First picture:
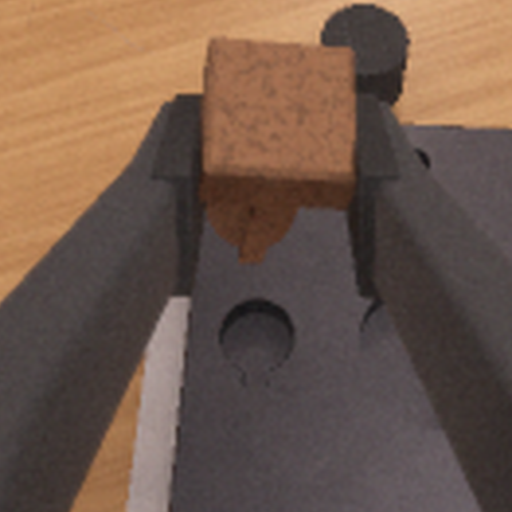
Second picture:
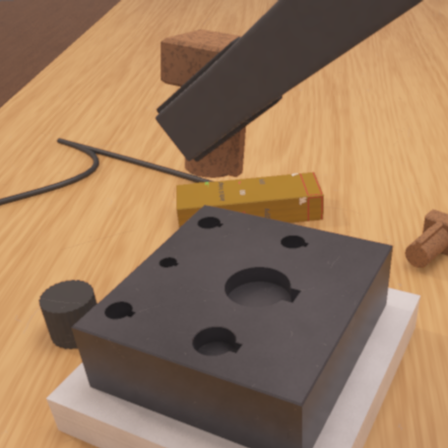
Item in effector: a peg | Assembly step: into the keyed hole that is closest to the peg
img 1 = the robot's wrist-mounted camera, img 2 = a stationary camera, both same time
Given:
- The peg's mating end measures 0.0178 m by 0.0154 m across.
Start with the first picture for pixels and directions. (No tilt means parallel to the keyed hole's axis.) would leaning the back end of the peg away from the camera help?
yes

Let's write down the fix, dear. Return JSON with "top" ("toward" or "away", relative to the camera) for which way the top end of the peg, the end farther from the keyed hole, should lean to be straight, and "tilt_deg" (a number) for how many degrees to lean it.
{"top": "away", "tilt_deg": 5}

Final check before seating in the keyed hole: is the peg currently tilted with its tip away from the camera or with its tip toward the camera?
It is tilted with its tip 5° away from the camera.

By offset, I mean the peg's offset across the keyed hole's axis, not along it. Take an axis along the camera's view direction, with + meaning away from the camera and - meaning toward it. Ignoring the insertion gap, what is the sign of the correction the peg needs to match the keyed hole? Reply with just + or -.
+

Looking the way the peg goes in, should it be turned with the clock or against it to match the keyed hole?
With it

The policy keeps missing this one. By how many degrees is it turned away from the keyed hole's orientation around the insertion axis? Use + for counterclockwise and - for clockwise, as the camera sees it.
3°

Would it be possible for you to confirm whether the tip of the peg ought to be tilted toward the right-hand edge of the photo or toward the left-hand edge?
It ought to be tilted toward the right-hand edge.

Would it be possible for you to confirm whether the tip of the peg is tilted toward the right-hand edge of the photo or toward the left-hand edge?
It is tilted toward the left-hand edge.
